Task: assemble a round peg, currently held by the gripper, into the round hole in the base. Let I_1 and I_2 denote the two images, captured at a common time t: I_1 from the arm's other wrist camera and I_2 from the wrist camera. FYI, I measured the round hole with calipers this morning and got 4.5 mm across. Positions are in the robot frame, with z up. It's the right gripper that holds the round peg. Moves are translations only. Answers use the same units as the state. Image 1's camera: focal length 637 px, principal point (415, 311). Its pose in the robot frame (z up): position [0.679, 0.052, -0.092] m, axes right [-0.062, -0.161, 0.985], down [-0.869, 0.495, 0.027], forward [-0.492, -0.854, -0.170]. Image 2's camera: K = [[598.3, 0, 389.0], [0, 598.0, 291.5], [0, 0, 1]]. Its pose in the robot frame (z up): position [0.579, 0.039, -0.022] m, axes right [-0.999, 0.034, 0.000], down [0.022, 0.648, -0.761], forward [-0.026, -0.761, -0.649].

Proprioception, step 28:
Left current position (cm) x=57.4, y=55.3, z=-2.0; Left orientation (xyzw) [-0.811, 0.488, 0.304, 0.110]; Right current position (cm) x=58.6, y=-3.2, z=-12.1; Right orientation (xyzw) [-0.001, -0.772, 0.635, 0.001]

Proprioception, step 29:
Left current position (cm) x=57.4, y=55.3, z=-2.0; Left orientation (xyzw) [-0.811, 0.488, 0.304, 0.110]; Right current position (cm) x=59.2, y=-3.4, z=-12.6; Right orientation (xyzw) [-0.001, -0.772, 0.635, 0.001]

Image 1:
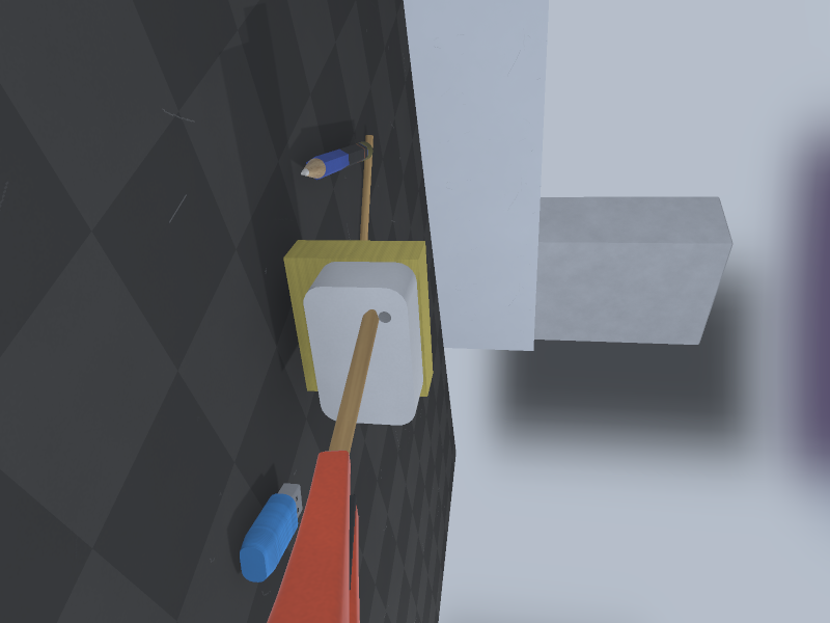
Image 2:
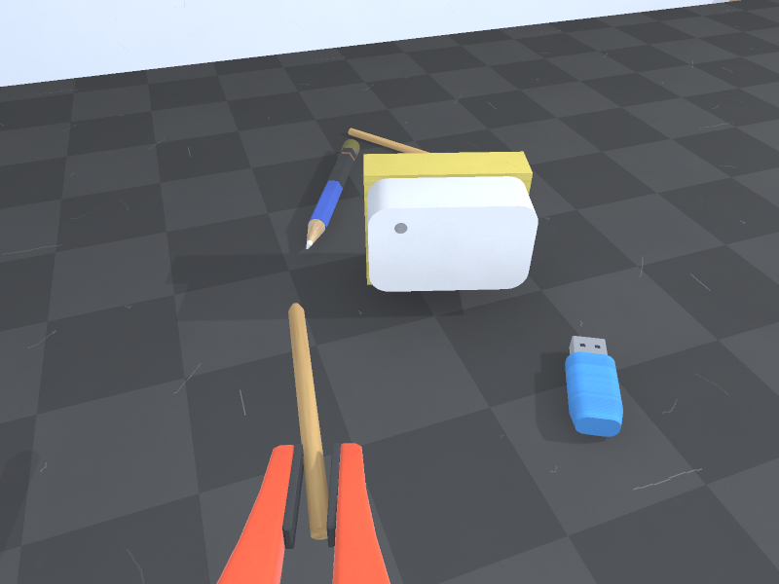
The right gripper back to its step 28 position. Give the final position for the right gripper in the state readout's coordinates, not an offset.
x=58.6, y=-3.2, z=-12.1
